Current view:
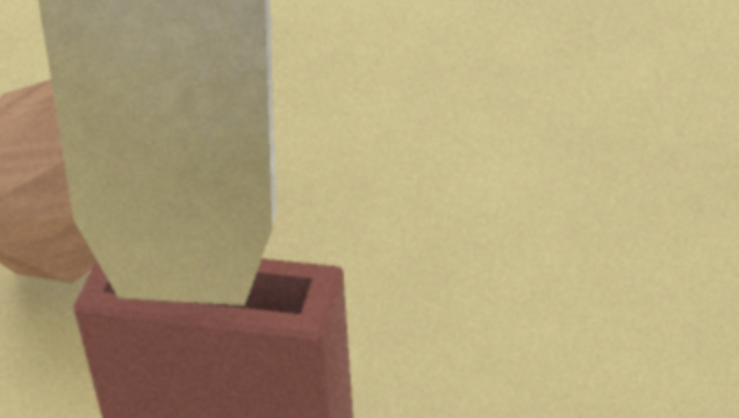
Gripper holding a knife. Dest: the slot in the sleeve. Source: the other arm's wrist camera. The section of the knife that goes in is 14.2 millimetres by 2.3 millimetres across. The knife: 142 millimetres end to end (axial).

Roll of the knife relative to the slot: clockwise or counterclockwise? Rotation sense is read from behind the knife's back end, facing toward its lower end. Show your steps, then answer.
Across its lower end, its midline runs from (120, 292) to (245, 299)
Matched to the slot, that would run from (122, 286) to (243, 306)
So it's rolled about 8° counterclockwise
Answer: counterclockwise

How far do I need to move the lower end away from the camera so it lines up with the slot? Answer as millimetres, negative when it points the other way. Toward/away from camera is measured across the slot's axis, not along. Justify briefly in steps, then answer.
Lower end at (182, 296), slot at (207, 285)
Gap along the axis ≈ 2.5 mm
Pushed straight in, it lands at (186, 320)
Its miss has a component of 31.3 px towards the camera
Scale that way ≈ 8.89 px/mm
Offset = 31.3 / 8.89 = 3.5 mm
Answer: 3.5

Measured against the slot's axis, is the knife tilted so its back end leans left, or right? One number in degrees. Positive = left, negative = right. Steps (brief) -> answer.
Lower end at (182, 296)
20 mm back along its center line: (161, 72)
If it were straight, that would be at (141, 72)
The difference has a component of 19.3 px right
At about 15.44 px/mm, that's 19.3 / 15.44 = 1.2 mm
Its back end leans asin(1.2 / 20) = 3° that way, so its lower end points left
Answer: -3

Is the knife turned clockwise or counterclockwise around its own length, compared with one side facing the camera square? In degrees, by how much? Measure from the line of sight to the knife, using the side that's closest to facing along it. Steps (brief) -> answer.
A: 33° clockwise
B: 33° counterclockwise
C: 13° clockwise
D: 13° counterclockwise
Across its lower end, its midline runs from (120, 292) to (245, 299)
Square to the camera, that would run from (119, 302) to (245, 290)
So it's rolled about 13° clockwise
Answer: C
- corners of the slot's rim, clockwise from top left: (119, 257), (313, 278), (300, 314), (102, 291)
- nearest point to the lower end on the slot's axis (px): (203, 260)
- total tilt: 4°
